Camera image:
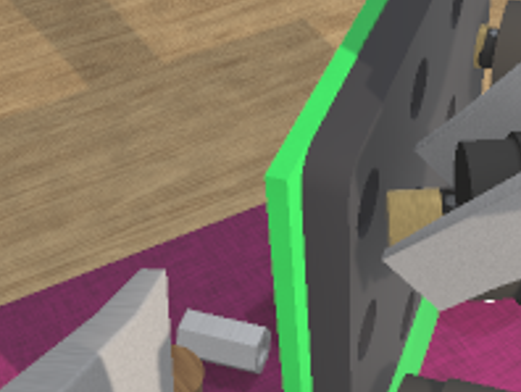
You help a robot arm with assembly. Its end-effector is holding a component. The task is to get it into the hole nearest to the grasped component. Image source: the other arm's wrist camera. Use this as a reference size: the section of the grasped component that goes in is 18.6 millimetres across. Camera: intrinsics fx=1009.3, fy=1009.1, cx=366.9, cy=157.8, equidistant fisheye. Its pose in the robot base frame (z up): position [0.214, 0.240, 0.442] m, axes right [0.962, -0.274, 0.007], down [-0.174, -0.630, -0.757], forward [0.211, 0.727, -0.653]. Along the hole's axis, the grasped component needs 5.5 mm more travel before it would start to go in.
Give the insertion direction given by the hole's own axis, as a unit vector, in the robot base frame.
[-0.84, 0.54, 0.00]
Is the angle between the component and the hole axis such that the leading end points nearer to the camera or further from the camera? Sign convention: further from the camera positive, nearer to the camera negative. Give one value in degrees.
-13.7
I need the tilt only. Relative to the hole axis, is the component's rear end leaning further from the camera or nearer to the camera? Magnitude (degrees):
13.7 degrees further
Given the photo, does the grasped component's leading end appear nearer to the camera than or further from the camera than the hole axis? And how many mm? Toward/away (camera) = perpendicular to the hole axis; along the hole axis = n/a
Unclear from this view: probably between 5.0 mm nearer and 9.0 mm further. A closer look or another angle would help.
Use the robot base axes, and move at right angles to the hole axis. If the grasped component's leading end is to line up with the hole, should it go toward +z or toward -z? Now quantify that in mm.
6.4 mm +z
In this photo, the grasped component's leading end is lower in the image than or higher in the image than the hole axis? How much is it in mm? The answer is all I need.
4.6 mm lower
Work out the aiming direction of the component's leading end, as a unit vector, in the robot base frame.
[-0.97, 0.22, -0.02]
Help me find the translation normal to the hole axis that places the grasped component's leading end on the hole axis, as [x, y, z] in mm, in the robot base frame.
[0.0, 0.1, 6.4]
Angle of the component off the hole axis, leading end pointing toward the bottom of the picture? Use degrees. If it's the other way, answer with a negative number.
+15.0
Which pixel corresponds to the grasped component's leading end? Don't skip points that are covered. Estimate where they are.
(387, 225)
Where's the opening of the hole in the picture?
(368, 203)
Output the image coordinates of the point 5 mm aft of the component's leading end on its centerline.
(406, 224)
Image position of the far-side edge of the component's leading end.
(386, 226)
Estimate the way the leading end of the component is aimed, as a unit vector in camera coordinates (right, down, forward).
[-1.00, 0.05, -0.03]
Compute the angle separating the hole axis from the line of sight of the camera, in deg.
78.0
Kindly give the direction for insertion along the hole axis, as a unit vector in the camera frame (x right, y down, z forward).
[-0.96, -0.20, 0.22]
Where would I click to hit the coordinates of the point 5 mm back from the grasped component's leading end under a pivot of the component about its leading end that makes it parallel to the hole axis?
(405, 228)
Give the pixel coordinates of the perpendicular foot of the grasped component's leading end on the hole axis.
(388, 207)
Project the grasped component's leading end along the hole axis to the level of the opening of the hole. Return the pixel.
(368, 220)
